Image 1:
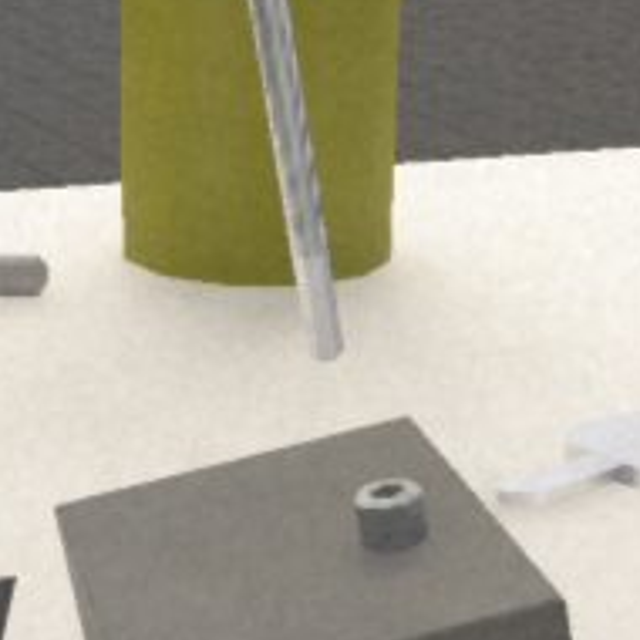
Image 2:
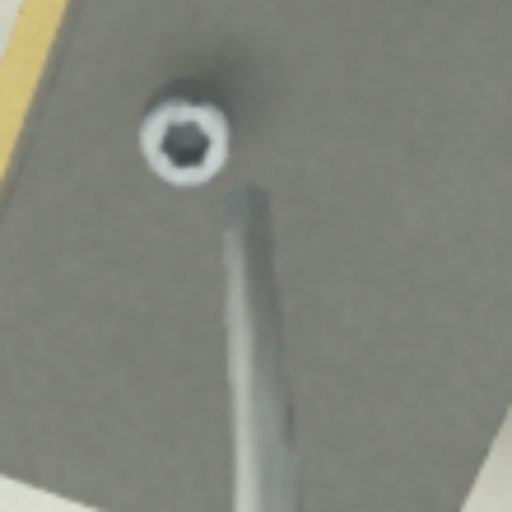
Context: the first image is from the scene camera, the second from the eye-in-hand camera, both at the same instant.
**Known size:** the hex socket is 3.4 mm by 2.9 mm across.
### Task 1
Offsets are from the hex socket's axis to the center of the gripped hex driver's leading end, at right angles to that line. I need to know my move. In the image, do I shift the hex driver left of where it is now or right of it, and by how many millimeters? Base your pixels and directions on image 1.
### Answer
Right of it, 3.0 mm

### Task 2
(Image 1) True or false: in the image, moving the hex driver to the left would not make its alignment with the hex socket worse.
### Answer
False

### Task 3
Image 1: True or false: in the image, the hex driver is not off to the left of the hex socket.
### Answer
False

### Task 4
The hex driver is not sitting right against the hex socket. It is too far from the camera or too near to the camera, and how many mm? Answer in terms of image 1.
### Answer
Too near to the camera, by 3.3 mm.

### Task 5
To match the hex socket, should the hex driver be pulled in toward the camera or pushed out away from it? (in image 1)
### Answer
Pushed out

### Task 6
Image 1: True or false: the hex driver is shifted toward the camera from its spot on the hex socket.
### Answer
True

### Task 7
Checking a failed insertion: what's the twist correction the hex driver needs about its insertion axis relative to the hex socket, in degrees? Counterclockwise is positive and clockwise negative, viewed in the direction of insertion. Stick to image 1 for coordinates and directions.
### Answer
-23.1°

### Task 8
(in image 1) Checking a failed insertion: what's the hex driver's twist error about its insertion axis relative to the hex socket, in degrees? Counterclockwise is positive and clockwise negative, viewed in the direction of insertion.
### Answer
23.1°

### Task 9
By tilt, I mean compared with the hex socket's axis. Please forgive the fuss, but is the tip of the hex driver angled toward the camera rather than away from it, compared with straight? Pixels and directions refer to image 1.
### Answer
No
